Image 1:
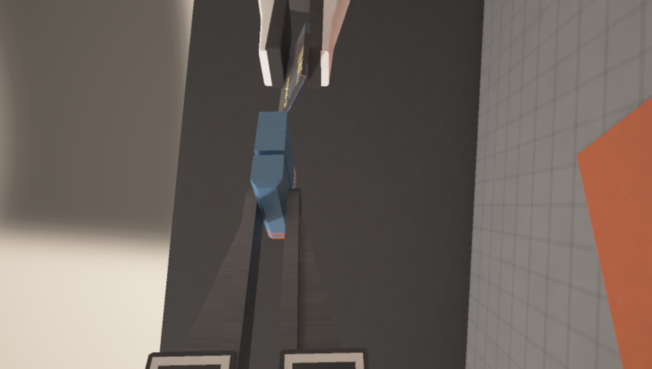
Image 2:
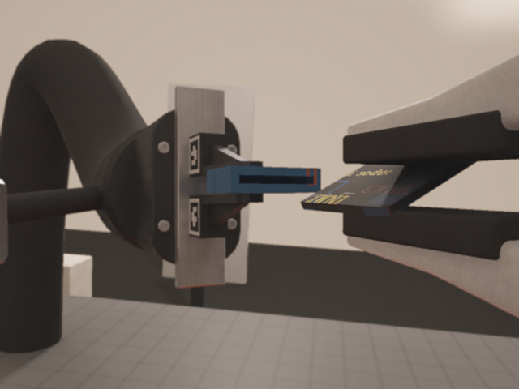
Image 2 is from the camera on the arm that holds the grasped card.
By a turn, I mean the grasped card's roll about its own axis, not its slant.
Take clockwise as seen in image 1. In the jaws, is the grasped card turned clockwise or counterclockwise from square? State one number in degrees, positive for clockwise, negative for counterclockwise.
26

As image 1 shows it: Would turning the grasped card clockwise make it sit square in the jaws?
no

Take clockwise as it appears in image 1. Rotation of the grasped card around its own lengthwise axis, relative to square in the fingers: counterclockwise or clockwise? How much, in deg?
clockwise, 26°

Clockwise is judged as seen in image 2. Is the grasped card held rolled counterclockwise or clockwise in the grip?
counterclockwise
